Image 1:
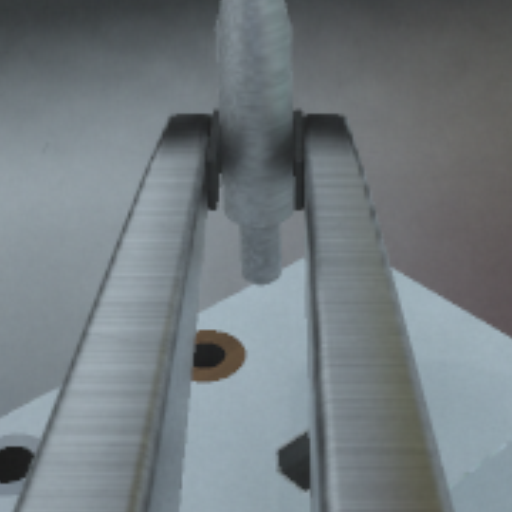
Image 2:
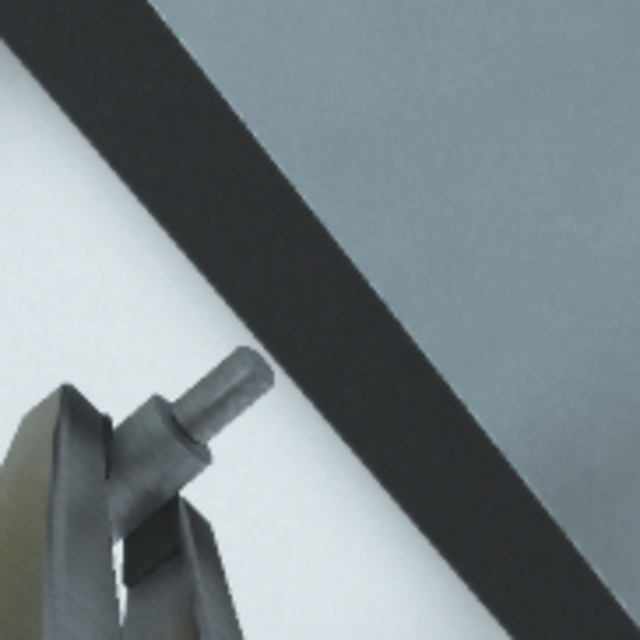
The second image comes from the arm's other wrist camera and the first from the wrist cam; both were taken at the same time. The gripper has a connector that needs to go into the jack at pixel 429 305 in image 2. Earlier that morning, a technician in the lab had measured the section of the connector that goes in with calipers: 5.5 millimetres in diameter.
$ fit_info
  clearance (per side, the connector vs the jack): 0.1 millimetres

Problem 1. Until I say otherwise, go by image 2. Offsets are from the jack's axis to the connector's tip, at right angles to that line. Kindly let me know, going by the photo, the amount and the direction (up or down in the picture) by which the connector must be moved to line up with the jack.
Down, 6 mm
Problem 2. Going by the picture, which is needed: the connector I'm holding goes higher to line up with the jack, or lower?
lower
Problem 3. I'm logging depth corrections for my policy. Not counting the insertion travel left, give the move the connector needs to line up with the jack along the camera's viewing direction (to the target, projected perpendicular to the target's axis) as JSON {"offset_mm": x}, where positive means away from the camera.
{"offset_mm": 7}
